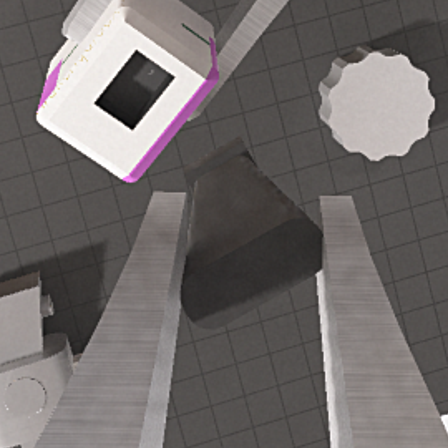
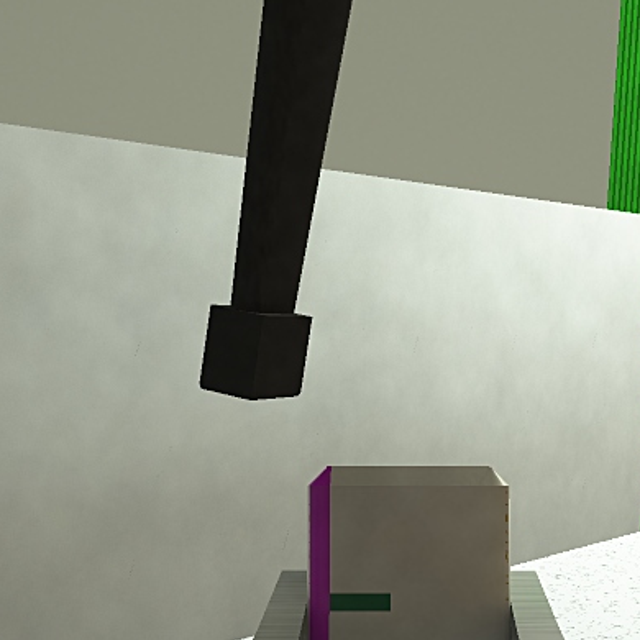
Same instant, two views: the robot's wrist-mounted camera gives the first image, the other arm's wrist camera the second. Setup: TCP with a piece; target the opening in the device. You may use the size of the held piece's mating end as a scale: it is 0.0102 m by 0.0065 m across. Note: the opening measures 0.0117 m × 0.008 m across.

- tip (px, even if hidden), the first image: (221, 169)
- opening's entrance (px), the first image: (134, 90)
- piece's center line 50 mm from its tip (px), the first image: (239, 226)
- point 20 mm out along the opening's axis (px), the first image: (131, 136)
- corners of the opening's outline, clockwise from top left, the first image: (136, 48), (176, 77), (132, 131), (92, 103)
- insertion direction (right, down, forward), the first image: [-0.07, -0.31, 0.95]
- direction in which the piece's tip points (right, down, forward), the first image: [-0.08, -0.04, 1.00]
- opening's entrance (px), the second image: (410, 469)
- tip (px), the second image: (250, 392)
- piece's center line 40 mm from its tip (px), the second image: (306, 14)
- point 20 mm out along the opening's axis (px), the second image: (410, 285)
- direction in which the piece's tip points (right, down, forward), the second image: [-0.16, 0.98, 0.14]
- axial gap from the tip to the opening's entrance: 8 mm
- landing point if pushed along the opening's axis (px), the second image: (249, 469)
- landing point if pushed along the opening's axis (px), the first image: (219, 149)

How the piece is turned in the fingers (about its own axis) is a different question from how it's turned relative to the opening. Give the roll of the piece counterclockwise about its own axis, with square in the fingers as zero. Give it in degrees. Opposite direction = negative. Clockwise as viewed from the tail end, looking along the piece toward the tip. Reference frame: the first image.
30

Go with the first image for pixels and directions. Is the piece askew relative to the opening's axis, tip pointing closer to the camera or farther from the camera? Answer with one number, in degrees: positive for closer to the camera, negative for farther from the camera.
-16

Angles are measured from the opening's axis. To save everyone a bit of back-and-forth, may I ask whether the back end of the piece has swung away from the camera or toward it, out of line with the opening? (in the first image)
Toward

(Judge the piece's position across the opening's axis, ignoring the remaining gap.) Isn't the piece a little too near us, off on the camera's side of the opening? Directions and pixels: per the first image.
No

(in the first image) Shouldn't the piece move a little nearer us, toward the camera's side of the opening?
Yes

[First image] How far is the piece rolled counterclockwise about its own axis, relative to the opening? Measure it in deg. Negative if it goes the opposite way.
-24
